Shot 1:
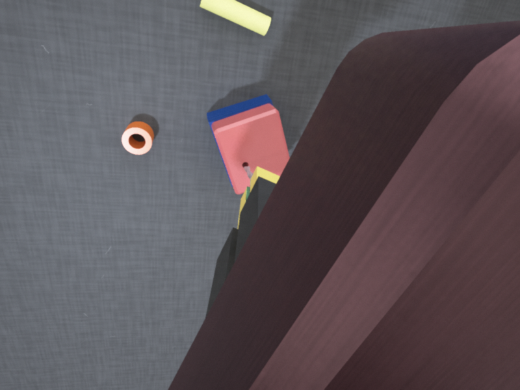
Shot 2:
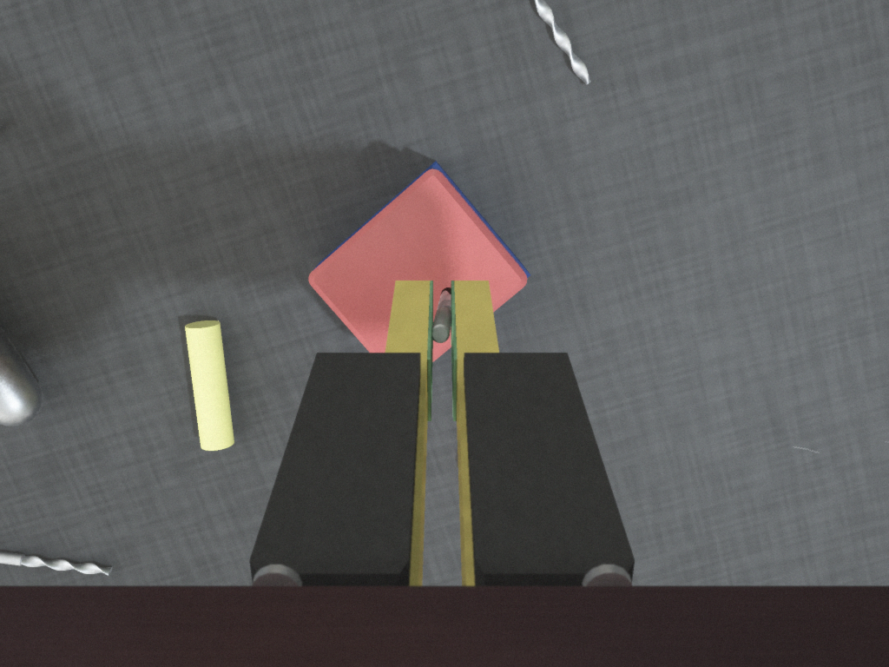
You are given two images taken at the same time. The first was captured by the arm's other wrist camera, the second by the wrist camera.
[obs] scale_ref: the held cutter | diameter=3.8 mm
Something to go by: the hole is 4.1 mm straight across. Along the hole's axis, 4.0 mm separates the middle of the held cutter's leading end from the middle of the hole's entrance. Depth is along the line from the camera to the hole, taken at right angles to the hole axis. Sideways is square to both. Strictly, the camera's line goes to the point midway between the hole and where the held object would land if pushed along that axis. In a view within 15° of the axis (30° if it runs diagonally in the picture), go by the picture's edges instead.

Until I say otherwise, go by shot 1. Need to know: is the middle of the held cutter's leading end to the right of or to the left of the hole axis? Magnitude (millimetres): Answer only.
0.1 mm right
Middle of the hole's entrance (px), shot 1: [245, 165]
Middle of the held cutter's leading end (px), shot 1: [246, 167]
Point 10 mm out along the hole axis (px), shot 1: [248, 171]
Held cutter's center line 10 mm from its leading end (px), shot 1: [250, 174]
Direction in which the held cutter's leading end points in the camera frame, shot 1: [-0.24, -0.47, 0.85]
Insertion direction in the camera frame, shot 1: [-0.24, -0.47, 0.85]
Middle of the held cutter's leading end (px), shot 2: [447, 297]
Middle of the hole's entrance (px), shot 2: [448, 295]
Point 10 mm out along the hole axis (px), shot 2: [447, 300]
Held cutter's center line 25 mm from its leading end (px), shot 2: [444, 312]
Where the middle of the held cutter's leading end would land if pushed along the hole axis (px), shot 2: [447, 294]
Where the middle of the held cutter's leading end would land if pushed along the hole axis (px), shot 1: [245, 164]

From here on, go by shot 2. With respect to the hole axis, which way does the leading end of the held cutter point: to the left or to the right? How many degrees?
0°
